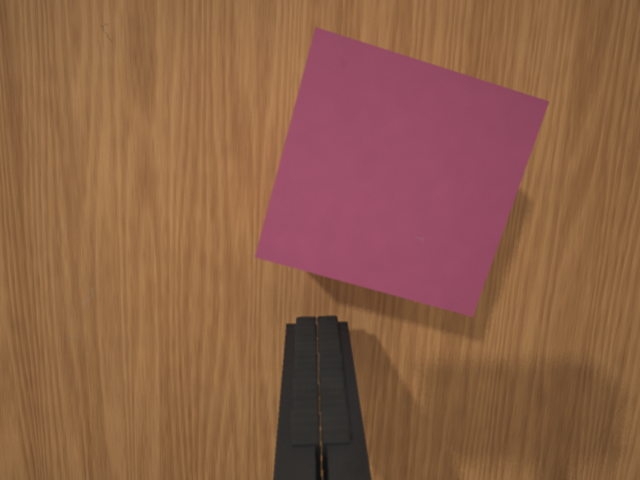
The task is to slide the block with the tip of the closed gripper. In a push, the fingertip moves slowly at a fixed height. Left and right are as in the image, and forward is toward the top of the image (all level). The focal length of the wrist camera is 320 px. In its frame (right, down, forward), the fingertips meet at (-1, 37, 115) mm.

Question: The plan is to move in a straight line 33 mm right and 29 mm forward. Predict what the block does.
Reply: It slides, and turns counterclockwise by about 25° (seen from above).

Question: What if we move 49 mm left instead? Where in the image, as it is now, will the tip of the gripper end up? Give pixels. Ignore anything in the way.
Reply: (181, 345)
